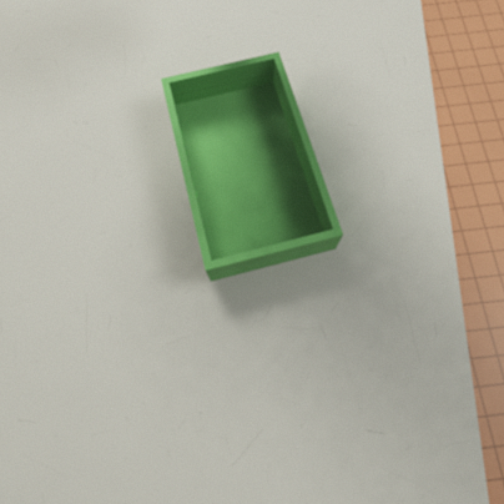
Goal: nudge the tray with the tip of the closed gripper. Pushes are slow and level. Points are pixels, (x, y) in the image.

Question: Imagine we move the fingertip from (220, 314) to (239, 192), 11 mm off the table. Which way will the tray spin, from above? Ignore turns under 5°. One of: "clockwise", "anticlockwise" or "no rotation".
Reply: no rotation
